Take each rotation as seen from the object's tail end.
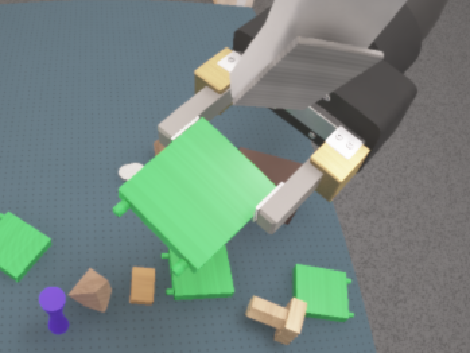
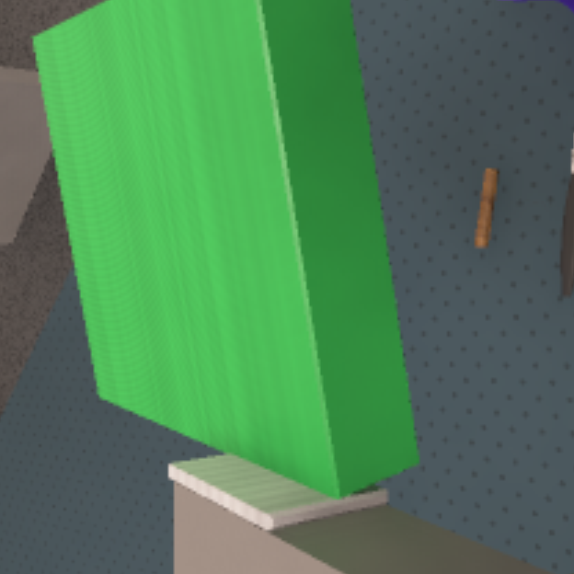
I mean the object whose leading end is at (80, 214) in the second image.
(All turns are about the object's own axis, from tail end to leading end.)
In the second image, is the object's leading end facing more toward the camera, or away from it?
away
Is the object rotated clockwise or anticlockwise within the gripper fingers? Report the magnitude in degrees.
anticlockwise, 11 deg
